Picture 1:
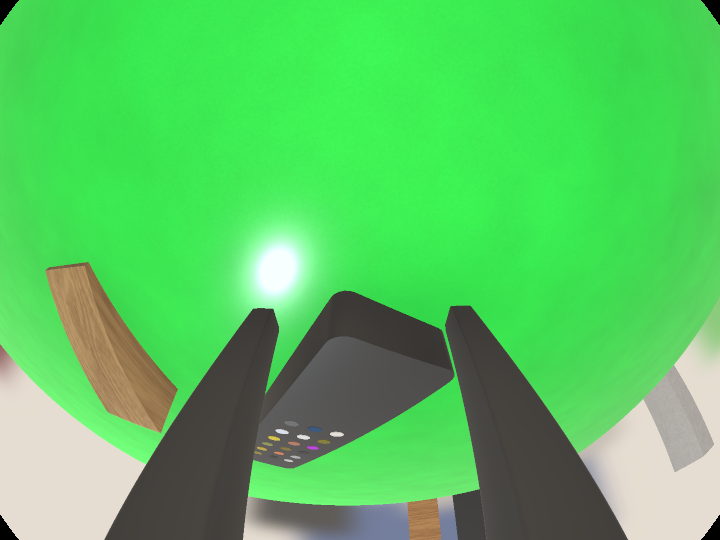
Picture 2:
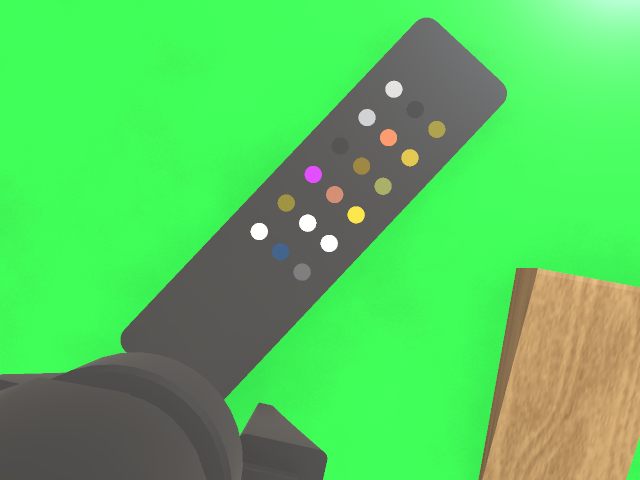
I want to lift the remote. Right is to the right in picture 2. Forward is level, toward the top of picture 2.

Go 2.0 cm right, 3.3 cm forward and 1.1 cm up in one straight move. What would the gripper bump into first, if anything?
The remote
